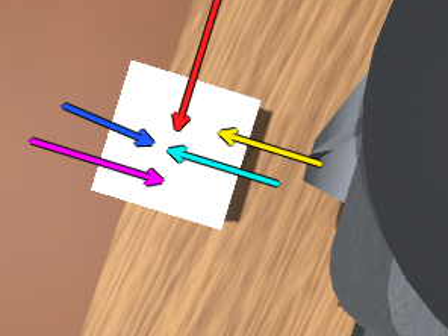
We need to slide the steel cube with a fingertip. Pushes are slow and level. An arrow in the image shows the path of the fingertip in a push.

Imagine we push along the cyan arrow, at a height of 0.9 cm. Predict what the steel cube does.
It slides along with almost no turn.
